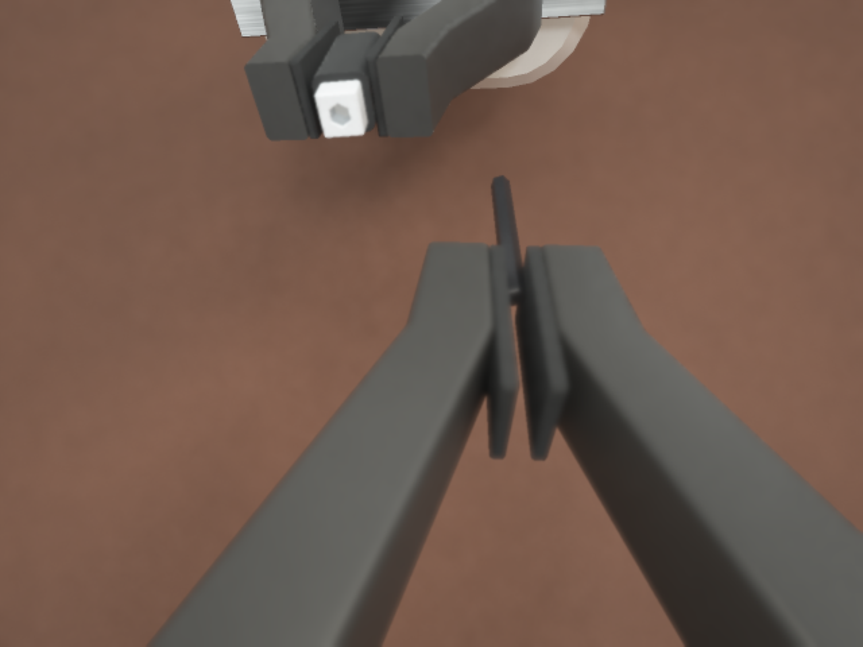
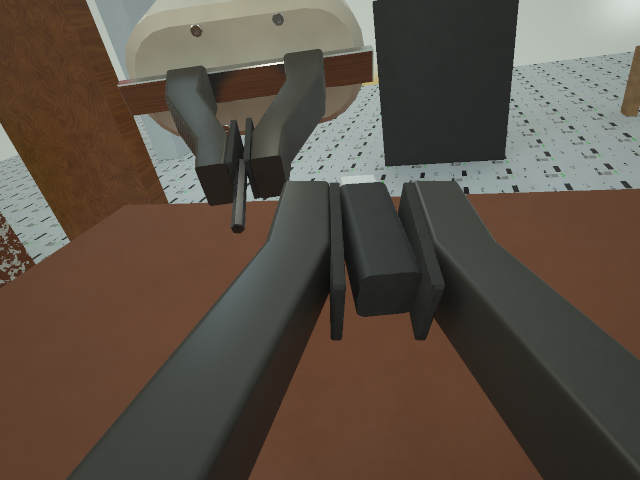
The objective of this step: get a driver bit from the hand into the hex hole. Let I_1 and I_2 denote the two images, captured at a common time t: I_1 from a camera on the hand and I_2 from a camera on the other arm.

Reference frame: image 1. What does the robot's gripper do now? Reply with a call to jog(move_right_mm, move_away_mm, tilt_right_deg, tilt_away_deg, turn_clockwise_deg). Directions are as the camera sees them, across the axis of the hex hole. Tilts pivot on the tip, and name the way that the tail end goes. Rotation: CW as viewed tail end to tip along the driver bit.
jog(-30.3, -6.9, 0, -1, -16)
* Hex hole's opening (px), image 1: (339, 115)
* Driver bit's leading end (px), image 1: (500, 183)
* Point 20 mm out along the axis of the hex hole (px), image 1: (318, 170)
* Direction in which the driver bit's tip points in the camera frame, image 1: [0.03, -0.72, 0.70]
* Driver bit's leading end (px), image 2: (237, 229)
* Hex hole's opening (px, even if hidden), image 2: (356, 189)
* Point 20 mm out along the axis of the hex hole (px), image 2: (342, 144)
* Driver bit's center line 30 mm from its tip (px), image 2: (241, 165)
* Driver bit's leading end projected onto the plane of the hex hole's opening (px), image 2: (236, 241)
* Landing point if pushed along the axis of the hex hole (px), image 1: (498, 171)
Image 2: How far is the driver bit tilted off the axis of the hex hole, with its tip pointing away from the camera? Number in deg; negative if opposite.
-1
